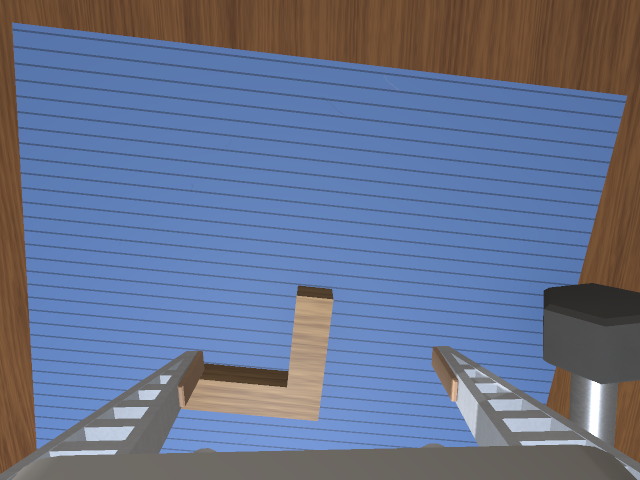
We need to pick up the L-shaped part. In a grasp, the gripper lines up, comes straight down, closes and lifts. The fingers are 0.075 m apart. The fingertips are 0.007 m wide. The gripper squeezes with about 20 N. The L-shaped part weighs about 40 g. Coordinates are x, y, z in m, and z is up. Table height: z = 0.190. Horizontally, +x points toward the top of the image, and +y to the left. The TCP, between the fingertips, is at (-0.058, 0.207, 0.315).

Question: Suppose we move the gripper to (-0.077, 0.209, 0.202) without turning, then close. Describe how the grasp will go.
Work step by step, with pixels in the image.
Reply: Open fingertips: (253, 294) and (372, 292)
Their height above the table: 0.012 m
Way in: clear.
The fingers overlap it by 0.007 m from their tips.
Width at the pads: 0.022 m
Once gripped, the pads press on it head-on.
Weight: about 40 g
Center of mass: (275, 369), 0.059 m horizontally from the middle of where it's gripped
The pads can hold that.
Answer: It's held firmly, and lifts cleanly.
